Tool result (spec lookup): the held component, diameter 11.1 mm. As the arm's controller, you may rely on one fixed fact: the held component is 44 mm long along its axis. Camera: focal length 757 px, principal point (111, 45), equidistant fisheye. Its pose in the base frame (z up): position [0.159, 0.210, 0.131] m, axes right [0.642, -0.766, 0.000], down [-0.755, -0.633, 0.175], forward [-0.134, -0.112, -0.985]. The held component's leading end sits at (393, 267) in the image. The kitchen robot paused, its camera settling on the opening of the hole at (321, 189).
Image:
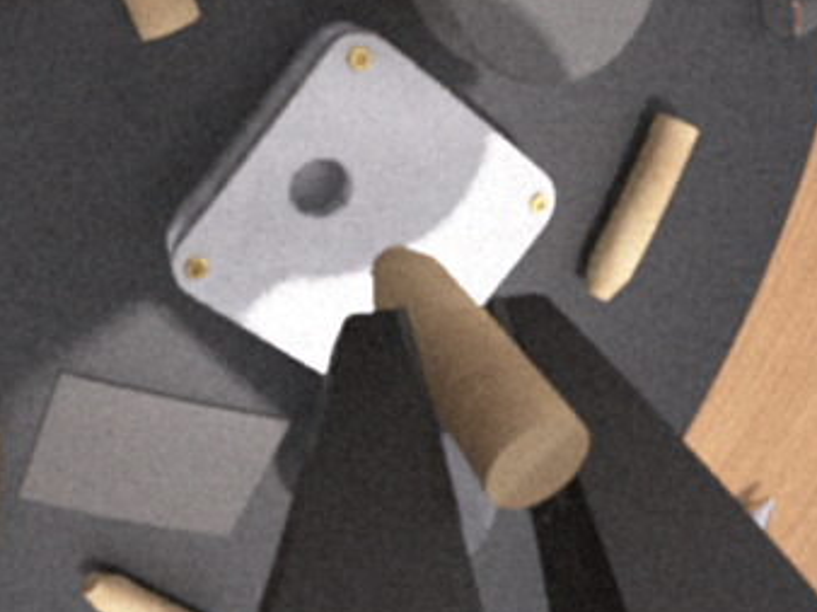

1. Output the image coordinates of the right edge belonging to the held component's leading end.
(414, 265)
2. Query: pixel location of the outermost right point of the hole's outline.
(350, 188)
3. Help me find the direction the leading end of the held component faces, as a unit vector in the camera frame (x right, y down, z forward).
[0.00, -0.17, 0.98]
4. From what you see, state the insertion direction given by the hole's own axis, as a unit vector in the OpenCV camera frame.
[0.00, -0.17, 0.98]
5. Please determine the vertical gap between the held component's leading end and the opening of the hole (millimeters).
34.3
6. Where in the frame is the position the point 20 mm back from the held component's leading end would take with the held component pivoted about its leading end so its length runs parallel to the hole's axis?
(447, 340)
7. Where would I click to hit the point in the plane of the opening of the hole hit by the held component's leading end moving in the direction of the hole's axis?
(328, 183)
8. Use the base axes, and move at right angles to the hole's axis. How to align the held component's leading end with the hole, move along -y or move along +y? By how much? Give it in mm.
0.3 mm +y
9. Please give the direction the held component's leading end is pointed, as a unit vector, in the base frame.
[0.00, 0.00, -1.00]
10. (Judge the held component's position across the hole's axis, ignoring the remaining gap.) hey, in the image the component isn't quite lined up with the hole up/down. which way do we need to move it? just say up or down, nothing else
down
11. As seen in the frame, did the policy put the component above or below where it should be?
Above
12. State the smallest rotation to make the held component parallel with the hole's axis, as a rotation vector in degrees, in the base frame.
[0, 0, 0]
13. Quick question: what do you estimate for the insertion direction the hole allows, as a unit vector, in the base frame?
[0.00, 0.00, -1.00]
